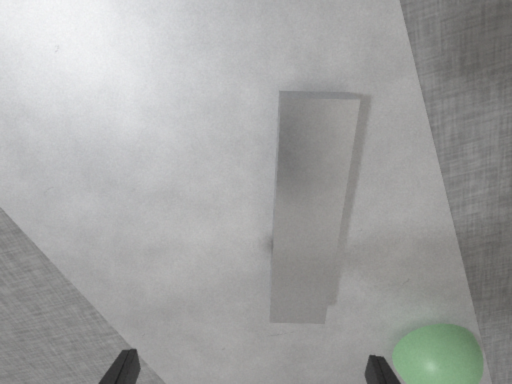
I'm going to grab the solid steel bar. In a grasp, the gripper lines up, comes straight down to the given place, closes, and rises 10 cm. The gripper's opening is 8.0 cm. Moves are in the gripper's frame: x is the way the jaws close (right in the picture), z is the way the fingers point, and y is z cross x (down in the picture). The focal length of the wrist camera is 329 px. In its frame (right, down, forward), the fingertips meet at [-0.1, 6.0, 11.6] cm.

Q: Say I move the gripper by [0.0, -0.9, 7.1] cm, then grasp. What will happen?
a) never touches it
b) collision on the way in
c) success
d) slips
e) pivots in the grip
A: b
